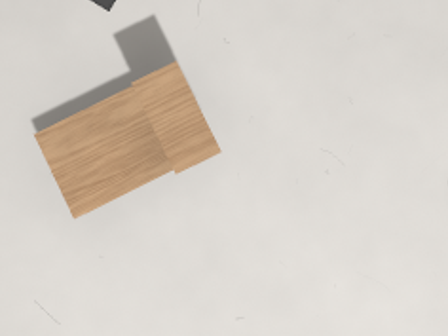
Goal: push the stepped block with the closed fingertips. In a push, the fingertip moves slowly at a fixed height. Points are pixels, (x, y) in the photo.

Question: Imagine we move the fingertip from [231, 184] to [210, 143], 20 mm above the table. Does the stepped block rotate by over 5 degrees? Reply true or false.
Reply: true
